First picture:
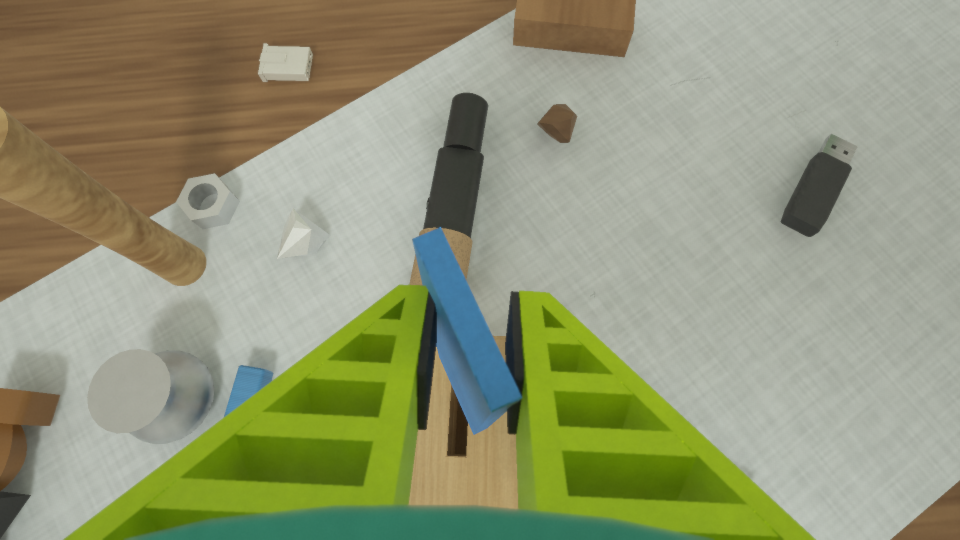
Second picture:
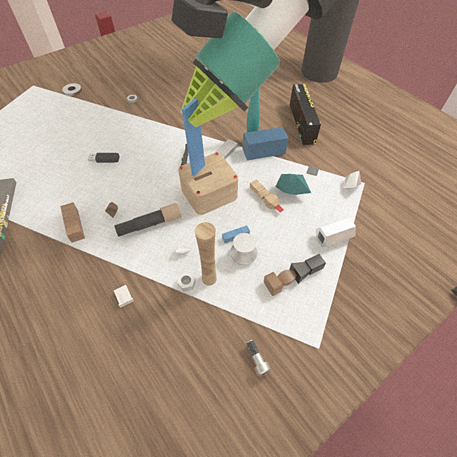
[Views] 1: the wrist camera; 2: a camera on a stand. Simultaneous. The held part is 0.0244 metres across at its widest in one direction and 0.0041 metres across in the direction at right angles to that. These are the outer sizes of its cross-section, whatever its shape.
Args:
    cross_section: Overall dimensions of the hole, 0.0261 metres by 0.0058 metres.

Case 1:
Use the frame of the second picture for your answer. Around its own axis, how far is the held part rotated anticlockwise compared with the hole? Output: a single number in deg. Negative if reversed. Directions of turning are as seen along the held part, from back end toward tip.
+28
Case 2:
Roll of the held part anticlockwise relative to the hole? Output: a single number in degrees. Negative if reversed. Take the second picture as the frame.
+28
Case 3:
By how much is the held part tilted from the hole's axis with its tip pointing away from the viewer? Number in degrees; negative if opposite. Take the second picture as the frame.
-2
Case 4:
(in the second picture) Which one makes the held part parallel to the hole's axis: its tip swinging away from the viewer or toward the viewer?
away
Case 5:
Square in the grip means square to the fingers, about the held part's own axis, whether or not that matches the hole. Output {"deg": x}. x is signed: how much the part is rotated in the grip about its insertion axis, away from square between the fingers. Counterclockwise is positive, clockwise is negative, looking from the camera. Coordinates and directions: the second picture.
{"deg": 28}
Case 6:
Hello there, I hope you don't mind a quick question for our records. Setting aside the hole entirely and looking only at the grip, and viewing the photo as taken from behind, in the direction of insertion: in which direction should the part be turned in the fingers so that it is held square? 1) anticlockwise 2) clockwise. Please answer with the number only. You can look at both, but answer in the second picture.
2
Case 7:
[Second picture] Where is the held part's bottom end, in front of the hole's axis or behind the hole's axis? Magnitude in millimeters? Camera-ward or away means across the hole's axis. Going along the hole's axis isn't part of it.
in front, 0.7 mm
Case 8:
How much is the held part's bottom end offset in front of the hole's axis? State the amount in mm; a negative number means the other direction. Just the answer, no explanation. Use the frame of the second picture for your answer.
+0.7
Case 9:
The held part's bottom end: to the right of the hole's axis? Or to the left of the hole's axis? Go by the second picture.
left
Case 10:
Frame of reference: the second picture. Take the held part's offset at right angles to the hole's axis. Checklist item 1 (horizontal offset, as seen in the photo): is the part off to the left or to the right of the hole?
Left
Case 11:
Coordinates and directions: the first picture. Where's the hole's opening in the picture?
(458, 411)
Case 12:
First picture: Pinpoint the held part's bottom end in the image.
(462, 392)
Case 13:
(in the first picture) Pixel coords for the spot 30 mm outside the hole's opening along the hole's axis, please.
(452, 404)
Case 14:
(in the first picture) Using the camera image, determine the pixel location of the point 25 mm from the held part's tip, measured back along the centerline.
(462, 382)
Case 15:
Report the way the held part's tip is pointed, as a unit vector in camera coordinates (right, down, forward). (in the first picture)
[-0.03, 0.31, 0.95]
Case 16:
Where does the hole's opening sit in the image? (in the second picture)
(202, 176)
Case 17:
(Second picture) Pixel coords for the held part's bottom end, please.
(198, 170)
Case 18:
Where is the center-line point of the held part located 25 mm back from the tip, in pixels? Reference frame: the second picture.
(196, 155)
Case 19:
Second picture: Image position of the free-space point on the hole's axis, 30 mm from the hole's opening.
(201, 159)
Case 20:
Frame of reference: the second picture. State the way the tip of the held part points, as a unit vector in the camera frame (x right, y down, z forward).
[0.03, 0.61, 0.79]
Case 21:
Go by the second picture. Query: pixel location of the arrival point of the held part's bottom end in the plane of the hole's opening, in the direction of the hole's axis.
(199, 176)
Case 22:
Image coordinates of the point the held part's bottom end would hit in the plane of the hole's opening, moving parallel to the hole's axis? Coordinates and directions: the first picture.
(464, 395)
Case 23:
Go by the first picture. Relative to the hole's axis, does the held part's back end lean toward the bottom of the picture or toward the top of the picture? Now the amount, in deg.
0 degrees
